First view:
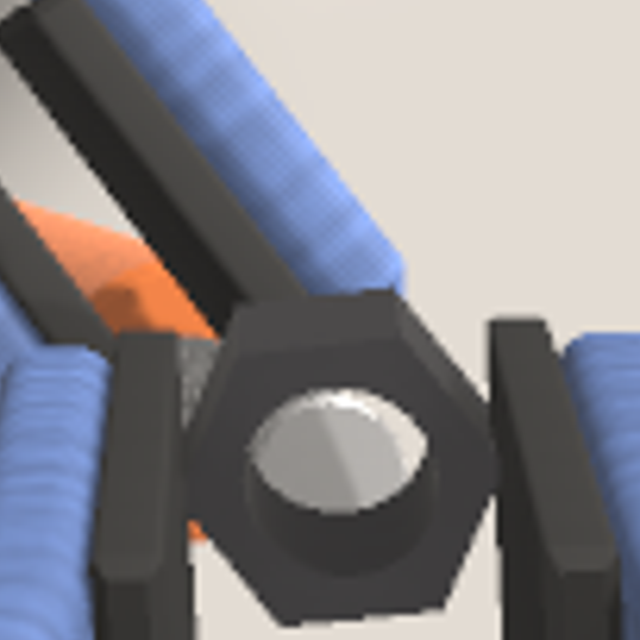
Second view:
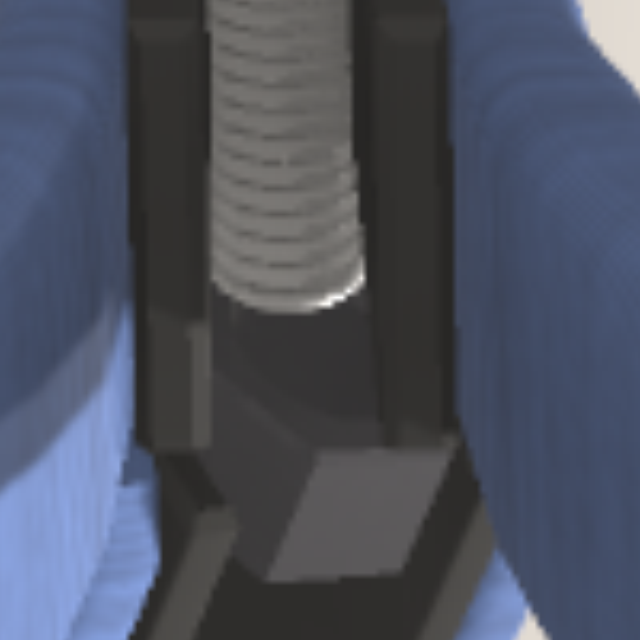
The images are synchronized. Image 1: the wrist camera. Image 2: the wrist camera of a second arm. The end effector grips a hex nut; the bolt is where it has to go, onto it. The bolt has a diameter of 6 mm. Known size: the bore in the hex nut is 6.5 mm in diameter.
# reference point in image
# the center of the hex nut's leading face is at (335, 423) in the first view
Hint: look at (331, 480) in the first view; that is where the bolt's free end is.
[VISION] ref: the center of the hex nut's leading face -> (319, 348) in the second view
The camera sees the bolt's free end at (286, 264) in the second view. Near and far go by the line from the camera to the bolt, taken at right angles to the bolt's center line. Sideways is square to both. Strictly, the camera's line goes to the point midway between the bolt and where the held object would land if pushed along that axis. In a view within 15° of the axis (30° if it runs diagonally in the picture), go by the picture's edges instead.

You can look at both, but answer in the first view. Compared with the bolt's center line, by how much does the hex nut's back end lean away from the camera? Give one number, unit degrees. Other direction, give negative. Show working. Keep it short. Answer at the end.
Leading end at (335, 423)
10 mm back along its center line: (346, 547)
If it were straight, that would be at (429, 466)
The difference has a component of 37.2 px toward the camera
At about 30.53 px/mm, that's 37.2 / 30.53 = 1.2 mm
Its back end leans asin(1.2 / 10) = 7° that way, so its leading end points away from the camera
So: -7

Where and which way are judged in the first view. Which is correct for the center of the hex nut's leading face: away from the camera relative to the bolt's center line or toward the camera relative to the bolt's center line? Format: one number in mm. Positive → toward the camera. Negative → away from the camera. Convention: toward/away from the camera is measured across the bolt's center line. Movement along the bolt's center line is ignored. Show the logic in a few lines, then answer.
The first view: leading end at (335, 423), bolt at (331, 480)
The second view: leading end at (319, 348), bolt at (286, 264)
Let g be the gap along the axis, d the offset away from the first view's camera, and s the offset downward in the first view
s ≈ -1.9 mm
In the first view it looks -0.7 mm out along the axis: 0.33 g + 0.94 d + 0.03 s = -0.7
In the second view it looks 2.7 mm out along the axis: 0.83 g - 0.5 d - 0.24 s = 2.7
Solving: g = 1.9 mm, d = -1.3 mm
So: 1.3

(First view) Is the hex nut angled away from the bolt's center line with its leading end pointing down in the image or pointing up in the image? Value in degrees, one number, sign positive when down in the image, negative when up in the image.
-20
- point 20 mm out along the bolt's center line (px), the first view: (537, 591)
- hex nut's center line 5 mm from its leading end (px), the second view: (270, 463)
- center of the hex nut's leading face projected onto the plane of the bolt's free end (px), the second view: (318, 299)
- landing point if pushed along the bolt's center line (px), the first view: (319, 416)
